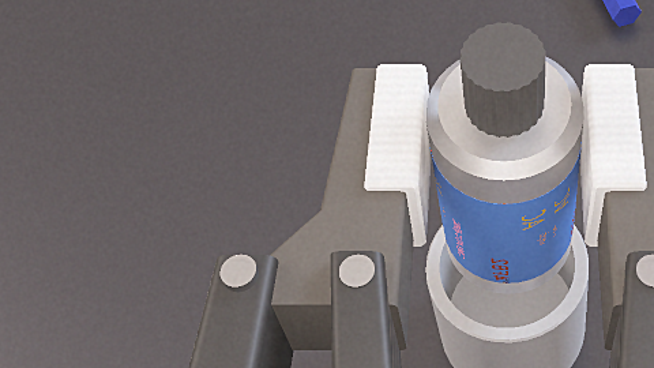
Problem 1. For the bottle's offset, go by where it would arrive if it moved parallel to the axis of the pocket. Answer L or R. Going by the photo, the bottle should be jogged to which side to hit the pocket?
L

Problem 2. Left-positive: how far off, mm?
-1 mm

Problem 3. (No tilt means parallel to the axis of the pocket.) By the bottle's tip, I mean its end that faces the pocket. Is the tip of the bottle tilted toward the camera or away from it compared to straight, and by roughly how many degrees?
Away from the camera, 3.1°

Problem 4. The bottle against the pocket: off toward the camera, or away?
away

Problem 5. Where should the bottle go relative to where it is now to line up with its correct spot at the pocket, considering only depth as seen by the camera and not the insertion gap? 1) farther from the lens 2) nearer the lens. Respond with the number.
2

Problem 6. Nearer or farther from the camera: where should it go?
nearer
